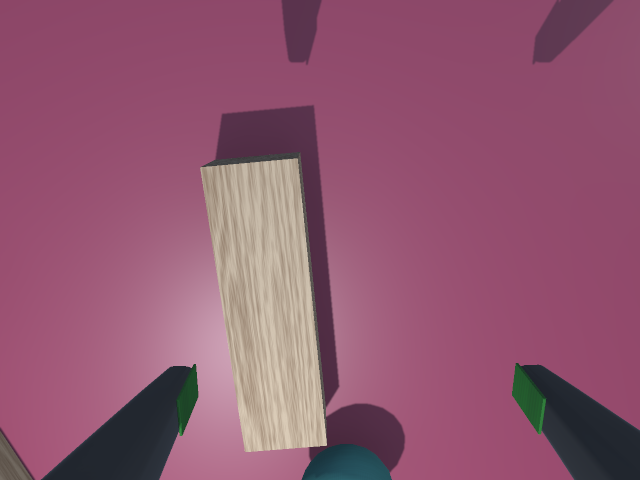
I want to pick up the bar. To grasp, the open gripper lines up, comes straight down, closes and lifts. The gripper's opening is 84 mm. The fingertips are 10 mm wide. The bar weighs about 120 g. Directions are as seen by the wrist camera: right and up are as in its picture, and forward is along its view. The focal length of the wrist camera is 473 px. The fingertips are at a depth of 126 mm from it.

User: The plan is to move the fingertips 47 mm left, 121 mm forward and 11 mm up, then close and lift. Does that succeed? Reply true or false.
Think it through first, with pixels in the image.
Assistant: Open fingertips: (167, 290) and (328, 290)
Their height above the table: 7 mm
Way in: clear.
The fingers overlap it by 25 mm from their tips.
Width at the pads: 42 mm
Once gripped, the pads press on it about 5° from head-on.
Weight: about 120 g
Center of mass: (272, 305), 4 mm horizontally from the middle of where it's gripped
The pads can hold that.
Answer: true
